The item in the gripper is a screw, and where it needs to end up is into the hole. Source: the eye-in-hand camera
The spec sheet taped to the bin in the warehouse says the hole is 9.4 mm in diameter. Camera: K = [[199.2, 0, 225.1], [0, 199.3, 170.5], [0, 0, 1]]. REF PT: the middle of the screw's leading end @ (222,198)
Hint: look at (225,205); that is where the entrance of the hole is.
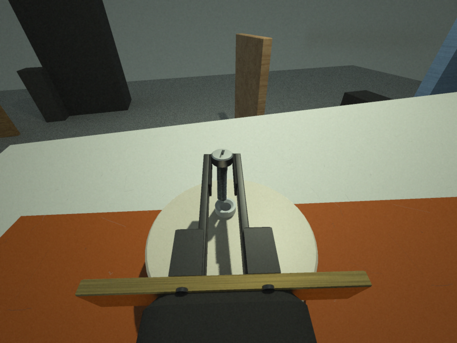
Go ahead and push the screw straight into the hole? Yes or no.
No. Shift the screw 3 mm right and 5 mm to the near side. Then push it straight in.
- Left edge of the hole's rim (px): (219,205)
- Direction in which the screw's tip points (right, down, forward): [-0.01, 0.80, 0.60]
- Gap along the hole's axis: 3 mm
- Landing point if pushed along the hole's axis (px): (222,200)
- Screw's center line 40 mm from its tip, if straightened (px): (220,157)
